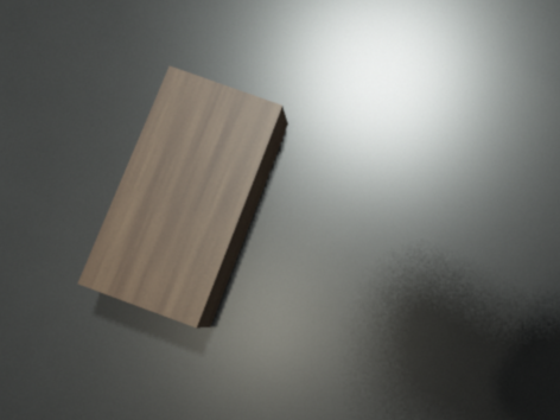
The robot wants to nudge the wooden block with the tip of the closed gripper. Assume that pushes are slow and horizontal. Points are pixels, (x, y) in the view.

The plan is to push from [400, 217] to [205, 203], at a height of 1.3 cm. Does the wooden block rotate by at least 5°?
No.
